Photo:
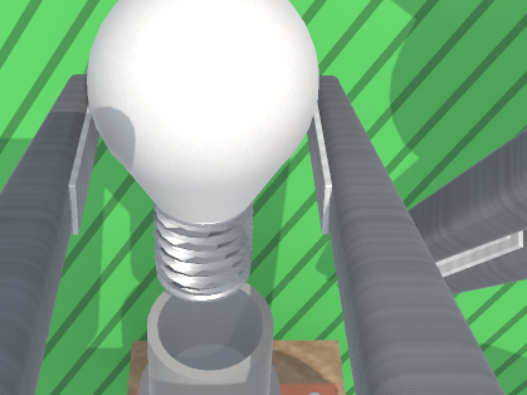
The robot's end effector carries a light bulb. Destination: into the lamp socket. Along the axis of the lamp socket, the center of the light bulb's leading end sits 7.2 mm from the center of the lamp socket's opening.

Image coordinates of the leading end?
(203, 269)

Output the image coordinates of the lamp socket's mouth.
(210, 323)

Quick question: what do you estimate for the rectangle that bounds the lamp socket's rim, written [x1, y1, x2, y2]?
[157, 281, 263, 370]

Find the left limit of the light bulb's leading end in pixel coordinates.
(158, 269)

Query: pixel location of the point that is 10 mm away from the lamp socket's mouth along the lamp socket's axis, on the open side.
(211, 283)

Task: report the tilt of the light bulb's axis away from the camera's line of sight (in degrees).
48 degrees

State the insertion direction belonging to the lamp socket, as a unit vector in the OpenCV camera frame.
[-0.03, 0.87, 0.49]

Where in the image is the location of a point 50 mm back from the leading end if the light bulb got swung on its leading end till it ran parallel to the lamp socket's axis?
(205, 28)

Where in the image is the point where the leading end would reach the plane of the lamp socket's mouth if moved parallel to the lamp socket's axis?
(203, 297)

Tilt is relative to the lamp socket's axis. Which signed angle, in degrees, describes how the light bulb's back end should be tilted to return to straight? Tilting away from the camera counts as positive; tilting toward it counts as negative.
-6°

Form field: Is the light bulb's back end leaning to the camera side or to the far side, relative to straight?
The back end leans 6° to the far side.

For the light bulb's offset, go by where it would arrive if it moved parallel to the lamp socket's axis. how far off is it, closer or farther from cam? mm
farther, 5.5 mm

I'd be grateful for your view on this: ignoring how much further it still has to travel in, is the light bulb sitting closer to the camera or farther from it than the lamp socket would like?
farther
